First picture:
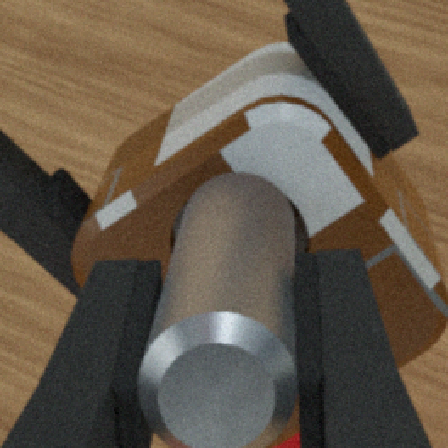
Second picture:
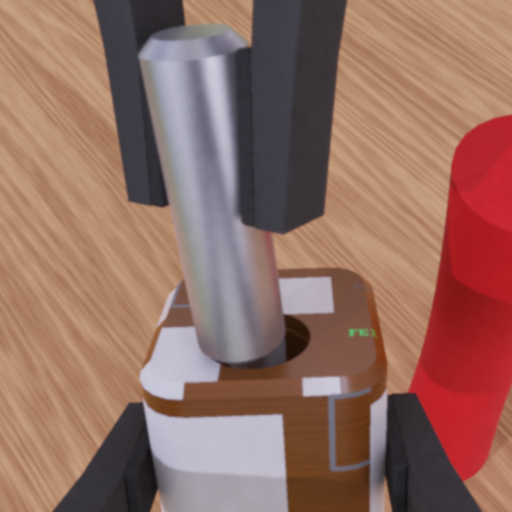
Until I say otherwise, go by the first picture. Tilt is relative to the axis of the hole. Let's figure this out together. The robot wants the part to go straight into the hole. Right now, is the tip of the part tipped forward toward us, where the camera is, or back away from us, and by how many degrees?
Back away from us, 5 degrees.
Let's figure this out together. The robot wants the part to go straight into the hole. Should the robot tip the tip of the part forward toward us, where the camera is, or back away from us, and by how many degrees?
Forward toward us, 5 degrees.
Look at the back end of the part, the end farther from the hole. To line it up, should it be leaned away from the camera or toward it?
Away
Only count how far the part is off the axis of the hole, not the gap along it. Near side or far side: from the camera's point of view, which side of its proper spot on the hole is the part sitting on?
Near side
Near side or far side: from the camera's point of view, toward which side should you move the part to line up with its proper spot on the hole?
Far side
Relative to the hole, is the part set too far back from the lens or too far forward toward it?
Too far forward toward the lens, 3 mm.
